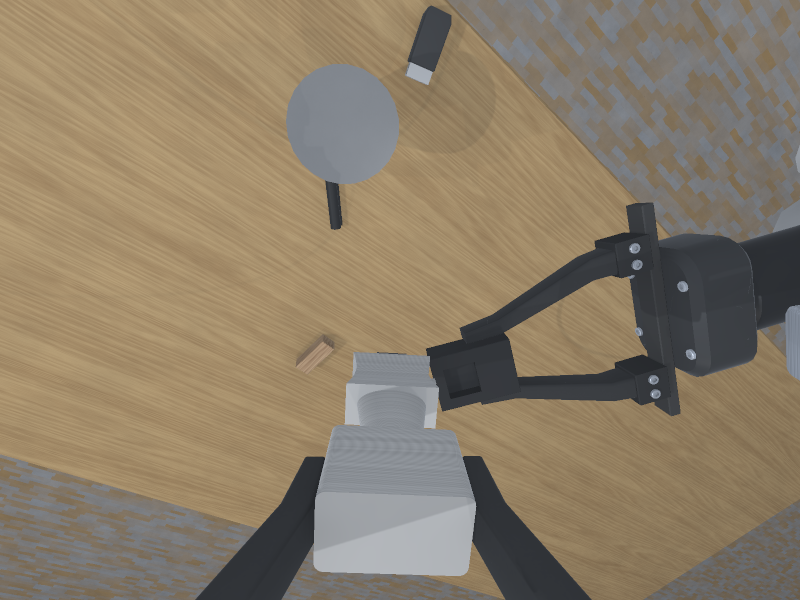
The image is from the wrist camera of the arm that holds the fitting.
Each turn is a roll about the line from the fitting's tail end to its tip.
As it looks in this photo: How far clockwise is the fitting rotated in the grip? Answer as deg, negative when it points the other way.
3

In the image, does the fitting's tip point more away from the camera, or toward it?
Away
